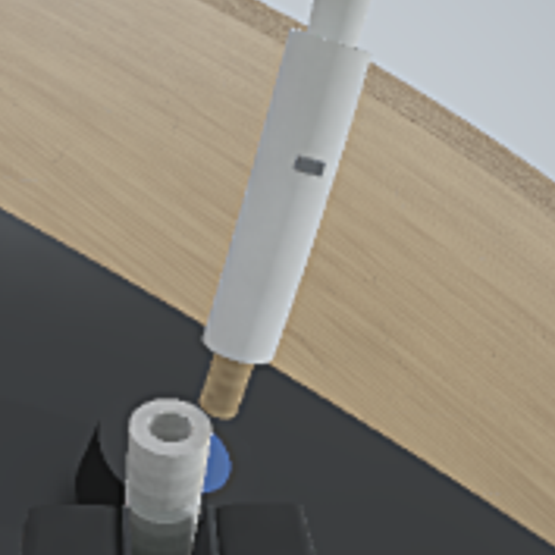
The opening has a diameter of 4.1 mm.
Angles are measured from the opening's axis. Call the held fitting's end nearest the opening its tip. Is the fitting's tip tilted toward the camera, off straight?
Yes.

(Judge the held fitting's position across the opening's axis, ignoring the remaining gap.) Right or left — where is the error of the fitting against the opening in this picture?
Right

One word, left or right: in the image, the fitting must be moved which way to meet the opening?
left

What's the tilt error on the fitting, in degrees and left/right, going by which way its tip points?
9° left

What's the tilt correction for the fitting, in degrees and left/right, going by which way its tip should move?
9° right

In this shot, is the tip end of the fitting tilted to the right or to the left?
It's tilted to the left.

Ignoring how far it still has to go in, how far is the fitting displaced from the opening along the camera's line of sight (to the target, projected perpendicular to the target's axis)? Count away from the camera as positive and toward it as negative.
+2 mm

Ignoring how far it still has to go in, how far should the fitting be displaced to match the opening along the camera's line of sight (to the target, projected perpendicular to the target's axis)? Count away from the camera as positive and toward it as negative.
-2 mm

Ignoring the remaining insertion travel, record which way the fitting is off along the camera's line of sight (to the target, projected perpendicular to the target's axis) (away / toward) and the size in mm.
Away, 2 mm
